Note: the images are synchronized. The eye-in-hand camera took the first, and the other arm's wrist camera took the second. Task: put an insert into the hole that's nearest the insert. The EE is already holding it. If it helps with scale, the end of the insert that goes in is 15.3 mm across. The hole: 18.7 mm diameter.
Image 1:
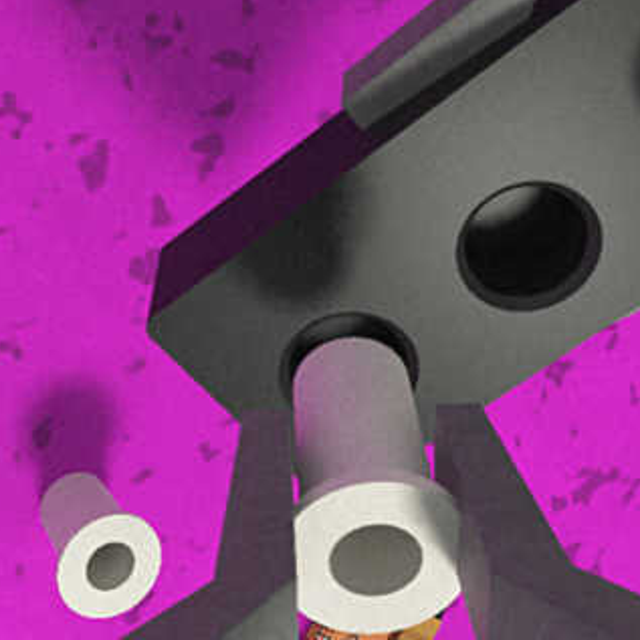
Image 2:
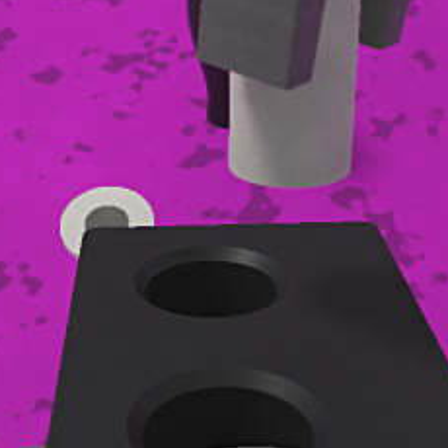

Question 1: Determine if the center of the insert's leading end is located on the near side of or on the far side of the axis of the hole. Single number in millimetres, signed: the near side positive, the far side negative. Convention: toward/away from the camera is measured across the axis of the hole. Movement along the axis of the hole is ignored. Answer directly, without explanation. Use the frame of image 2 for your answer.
4.8

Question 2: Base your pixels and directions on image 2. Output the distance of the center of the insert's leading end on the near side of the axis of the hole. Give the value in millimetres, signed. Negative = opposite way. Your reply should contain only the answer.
4.8

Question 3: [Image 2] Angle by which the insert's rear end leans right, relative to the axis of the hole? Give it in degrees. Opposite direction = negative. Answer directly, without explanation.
0

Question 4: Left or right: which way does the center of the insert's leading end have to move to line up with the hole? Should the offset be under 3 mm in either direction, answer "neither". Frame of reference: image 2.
Left

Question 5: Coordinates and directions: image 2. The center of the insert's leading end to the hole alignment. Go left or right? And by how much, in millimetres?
10.2 mm left

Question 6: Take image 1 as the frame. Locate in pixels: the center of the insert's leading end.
(351, 386)

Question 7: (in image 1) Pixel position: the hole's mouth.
(349, 372)

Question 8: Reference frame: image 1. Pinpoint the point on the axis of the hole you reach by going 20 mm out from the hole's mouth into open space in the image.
(361, 459)

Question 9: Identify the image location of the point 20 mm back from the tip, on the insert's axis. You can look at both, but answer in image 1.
(366, 493)

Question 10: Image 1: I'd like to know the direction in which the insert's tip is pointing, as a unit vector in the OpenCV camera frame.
[-0.05, -0.39, 0.92]

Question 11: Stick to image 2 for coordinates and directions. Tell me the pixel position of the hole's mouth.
(211, 279)

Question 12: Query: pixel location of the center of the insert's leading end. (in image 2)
(289, 166)

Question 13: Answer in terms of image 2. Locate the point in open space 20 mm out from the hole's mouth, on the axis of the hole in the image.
(211, 144)

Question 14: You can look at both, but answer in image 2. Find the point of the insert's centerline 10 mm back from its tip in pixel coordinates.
(291, 89)

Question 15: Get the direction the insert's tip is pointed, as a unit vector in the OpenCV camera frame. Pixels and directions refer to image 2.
[0.01, 0.92, 0.39]

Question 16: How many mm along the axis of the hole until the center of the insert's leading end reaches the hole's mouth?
18.8 mm

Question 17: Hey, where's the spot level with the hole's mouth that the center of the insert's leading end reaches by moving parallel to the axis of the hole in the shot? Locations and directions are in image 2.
(285, 296)

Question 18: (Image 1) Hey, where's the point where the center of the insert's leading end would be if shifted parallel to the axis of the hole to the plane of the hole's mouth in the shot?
(339, 311)
